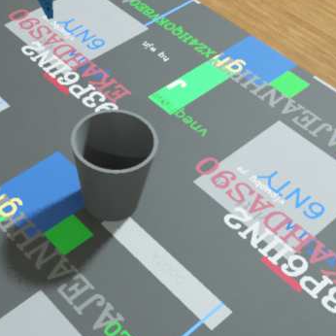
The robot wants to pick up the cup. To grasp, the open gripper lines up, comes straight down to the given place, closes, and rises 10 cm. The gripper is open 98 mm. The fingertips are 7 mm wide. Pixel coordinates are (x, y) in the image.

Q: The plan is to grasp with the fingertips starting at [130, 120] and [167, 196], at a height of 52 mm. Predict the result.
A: A finger catches its edge, and pushes it aside.
